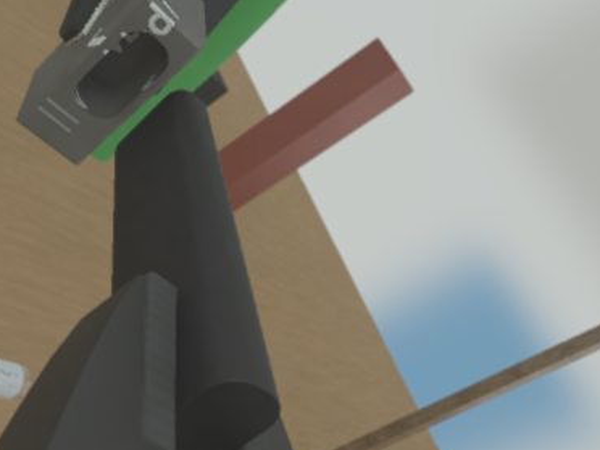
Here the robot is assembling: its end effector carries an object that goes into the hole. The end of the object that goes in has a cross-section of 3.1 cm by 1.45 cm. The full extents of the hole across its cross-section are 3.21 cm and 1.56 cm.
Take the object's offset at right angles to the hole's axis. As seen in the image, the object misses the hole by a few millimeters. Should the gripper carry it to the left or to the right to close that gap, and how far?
To the left, 13.2 mm

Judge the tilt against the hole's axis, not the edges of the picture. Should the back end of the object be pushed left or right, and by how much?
Left, 3.5°

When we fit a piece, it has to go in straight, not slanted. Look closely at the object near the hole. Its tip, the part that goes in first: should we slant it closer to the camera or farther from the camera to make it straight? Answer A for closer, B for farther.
A

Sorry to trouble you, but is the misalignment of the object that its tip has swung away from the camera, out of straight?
Yes

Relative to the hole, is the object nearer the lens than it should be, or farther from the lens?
Farther
